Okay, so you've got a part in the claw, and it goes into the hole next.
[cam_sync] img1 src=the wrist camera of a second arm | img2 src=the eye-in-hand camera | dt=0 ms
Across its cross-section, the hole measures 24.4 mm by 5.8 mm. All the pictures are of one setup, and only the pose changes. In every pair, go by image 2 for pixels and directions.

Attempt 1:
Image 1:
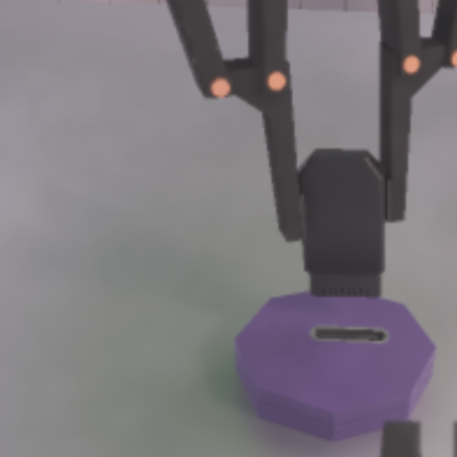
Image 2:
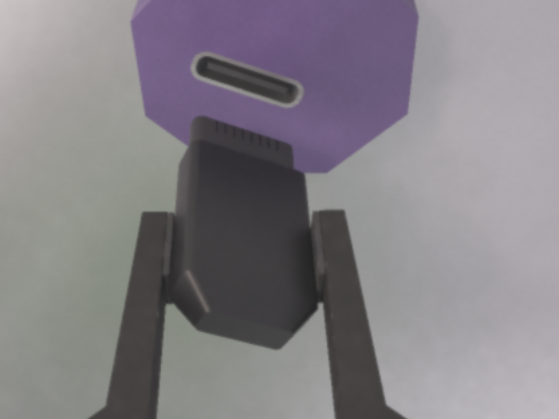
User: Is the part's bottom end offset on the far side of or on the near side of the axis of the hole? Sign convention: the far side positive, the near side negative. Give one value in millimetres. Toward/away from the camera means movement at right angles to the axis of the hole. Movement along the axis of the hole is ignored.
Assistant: 7
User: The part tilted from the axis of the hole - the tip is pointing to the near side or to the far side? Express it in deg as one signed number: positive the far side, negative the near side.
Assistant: -4
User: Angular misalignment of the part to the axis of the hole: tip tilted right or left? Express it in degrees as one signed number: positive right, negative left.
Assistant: -4
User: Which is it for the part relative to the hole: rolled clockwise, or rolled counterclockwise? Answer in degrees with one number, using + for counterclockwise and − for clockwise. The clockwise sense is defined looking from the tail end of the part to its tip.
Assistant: -4
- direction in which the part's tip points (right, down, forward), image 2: [0.00, -0.68, 0.74]

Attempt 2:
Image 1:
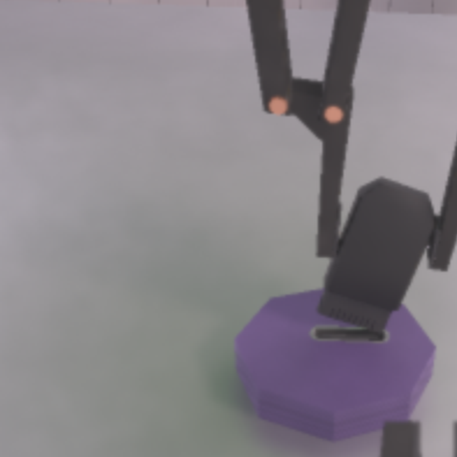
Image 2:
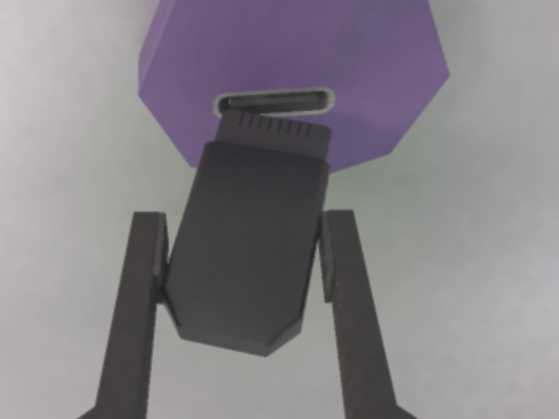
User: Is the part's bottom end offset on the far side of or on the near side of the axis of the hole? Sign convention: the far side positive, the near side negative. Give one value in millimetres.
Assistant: 2
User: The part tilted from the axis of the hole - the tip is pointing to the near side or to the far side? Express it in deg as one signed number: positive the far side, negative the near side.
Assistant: -6
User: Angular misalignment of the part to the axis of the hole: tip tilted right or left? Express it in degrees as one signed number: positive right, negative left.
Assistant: 18
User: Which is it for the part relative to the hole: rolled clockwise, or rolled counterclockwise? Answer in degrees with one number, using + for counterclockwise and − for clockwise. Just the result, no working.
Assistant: 0
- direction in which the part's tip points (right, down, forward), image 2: [0.23, -0.79, 0.57]

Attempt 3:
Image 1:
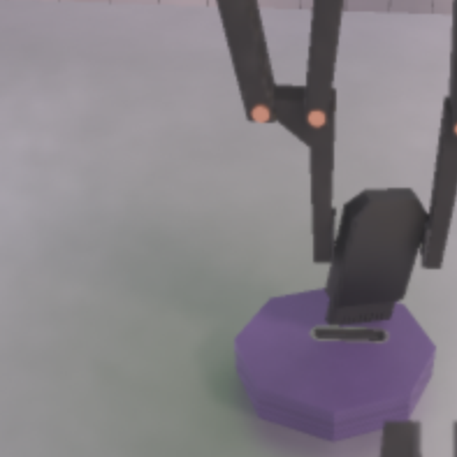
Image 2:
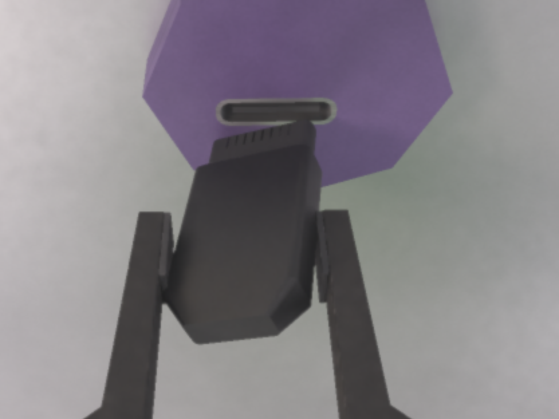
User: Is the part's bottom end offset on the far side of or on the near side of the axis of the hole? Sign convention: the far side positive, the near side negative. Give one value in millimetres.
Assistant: 4
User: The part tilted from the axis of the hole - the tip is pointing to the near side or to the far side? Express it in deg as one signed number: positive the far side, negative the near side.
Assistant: 3
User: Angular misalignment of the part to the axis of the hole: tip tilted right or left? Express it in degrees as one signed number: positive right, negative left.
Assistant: 8
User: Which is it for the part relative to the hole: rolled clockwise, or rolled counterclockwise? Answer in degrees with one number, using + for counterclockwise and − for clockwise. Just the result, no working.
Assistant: 23
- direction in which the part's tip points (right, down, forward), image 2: [0.15, -0.67, 0.73]
